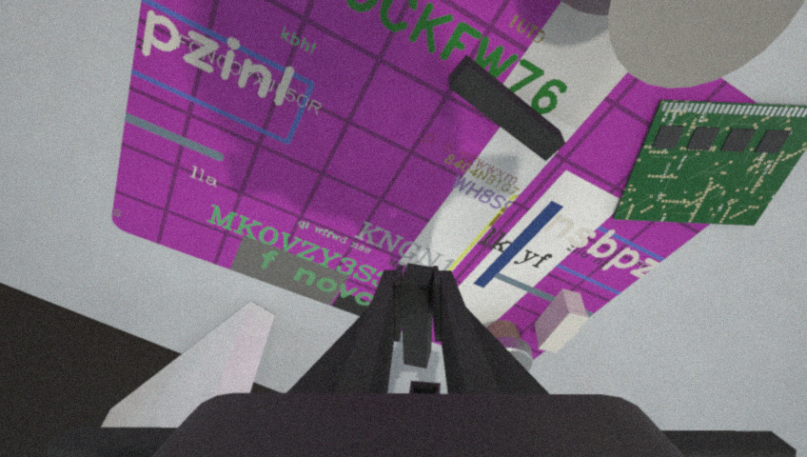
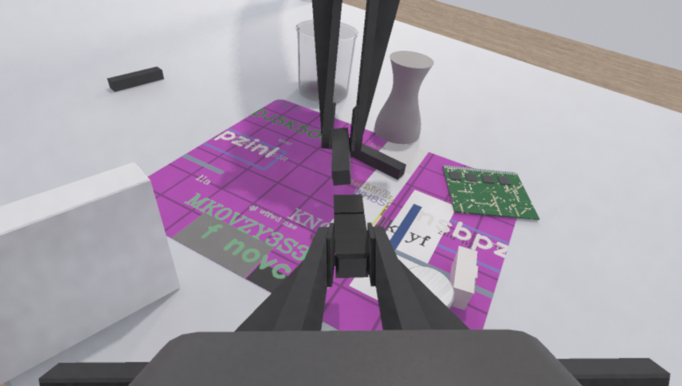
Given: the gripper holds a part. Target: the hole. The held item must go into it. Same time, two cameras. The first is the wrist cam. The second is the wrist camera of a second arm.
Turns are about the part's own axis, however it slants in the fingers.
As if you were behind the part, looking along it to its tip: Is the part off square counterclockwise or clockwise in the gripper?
Clockwise
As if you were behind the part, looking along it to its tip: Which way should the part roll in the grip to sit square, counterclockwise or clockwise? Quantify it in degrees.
Counterclockwise, 13 degrees
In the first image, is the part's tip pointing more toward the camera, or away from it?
Away
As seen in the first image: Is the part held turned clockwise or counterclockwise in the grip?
Clockwise
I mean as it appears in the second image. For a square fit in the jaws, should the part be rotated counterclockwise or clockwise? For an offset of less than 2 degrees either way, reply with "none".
Clockwise
